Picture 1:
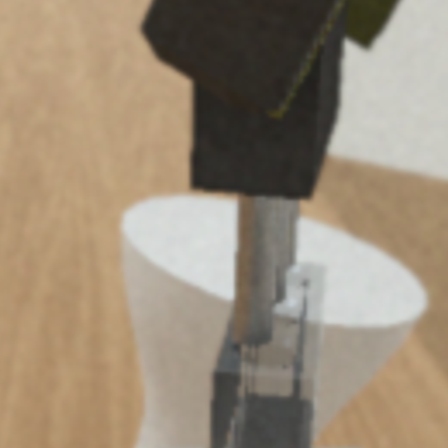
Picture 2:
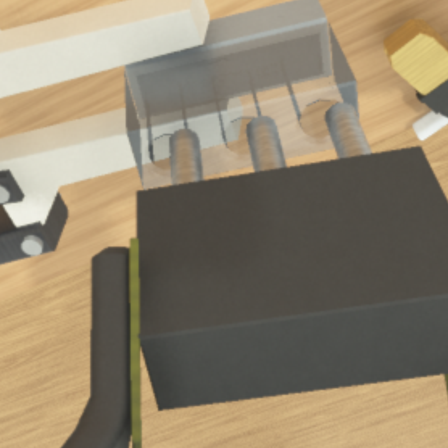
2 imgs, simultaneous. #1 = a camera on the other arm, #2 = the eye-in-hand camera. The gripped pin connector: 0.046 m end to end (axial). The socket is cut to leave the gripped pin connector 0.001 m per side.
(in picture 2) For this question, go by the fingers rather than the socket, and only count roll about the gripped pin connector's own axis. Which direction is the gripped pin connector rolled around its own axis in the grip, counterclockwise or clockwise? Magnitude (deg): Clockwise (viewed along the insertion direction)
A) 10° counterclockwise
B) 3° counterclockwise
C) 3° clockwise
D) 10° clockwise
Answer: A
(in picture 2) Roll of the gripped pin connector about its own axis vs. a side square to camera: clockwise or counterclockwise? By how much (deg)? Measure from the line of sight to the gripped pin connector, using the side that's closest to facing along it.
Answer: 6° clockwise
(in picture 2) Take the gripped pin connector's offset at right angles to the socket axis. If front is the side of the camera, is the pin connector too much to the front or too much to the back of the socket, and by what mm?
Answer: Too much to the front, 1.3 mm.
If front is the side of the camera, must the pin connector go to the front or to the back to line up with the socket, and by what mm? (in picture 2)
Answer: To the back, 1.3 mm.
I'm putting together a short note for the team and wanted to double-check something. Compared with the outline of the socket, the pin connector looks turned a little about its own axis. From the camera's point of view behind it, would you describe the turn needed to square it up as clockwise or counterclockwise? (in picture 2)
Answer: Counterclockwise
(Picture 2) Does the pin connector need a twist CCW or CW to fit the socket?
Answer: It needs a 3° twist CCW.
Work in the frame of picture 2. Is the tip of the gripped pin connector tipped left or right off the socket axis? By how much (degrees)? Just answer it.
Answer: 1° right
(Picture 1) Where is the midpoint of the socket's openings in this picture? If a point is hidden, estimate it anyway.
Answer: (276, 309)
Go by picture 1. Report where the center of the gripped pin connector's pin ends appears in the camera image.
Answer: (266, 296)
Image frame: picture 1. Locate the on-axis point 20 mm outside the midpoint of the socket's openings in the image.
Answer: (285, 154)
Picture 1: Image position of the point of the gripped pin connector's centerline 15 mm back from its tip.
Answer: (272, 184)
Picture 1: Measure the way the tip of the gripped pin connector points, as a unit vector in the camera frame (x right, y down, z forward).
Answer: [-0.03, 0.93, 0.36]
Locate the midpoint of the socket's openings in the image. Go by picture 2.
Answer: (245, 138)
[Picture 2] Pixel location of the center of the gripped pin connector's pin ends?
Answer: (261, 128)
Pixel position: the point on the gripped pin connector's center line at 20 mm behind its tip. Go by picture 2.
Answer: (279, 208)
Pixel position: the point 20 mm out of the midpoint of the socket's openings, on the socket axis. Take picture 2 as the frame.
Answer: (264, 218)
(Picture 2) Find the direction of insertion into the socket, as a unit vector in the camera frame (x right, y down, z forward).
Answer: [-0.03, -0.65, 0.76]
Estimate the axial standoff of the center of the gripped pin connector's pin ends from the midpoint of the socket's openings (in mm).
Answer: 0.4
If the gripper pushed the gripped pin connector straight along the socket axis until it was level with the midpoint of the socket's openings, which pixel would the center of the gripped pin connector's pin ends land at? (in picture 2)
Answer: (260, 127)
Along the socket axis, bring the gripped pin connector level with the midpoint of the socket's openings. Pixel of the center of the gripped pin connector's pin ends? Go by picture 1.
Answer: (266, 300)
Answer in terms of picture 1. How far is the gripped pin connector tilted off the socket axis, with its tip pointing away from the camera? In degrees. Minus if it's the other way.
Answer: 1
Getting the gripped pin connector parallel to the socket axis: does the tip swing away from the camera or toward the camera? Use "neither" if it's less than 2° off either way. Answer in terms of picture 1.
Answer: neither
